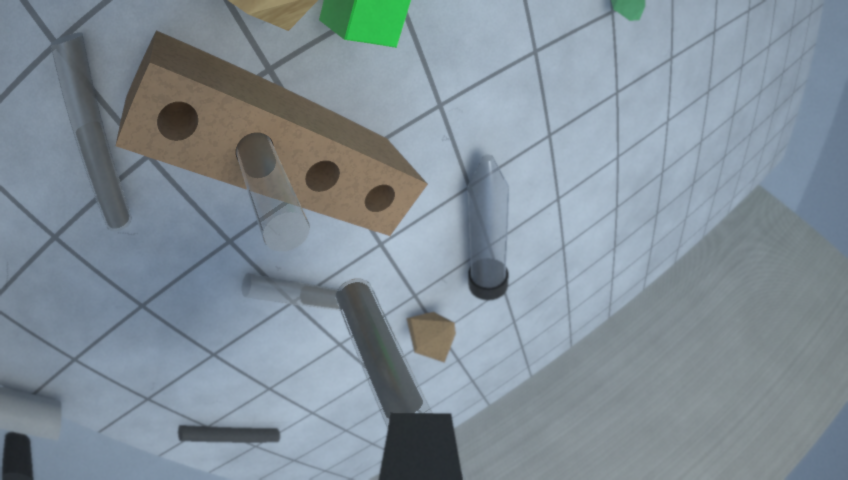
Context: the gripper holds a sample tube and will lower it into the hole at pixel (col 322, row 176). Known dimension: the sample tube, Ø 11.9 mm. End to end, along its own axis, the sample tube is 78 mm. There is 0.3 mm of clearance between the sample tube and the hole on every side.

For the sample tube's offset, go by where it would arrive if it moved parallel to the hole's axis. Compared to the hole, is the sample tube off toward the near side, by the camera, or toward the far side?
Toward the far side, 16 mm.
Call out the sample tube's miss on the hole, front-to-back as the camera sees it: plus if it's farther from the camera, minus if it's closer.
+16 mm
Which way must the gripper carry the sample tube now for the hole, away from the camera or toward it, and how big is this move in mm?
Toward the camera, 16 mm.
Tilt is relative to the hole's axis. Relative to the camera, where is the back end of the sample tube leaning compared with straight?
Toward the camera
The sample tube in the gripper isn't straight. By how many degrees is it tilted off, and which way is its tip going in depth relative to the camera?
3.5°, tip away from the camera
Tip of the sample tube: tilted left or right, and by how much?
Right by 3.9°
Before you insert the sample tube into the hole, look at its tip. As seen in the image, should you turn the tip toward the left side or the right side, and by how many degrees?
The left side, 3.9 degrees
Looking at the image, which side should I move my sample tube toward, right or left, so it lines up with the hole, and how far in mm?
Right, 9 mm
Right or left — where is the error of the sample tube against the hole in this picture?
Left
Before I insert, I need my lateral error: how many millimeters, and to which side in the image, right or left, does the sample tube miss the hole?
9 mm, left
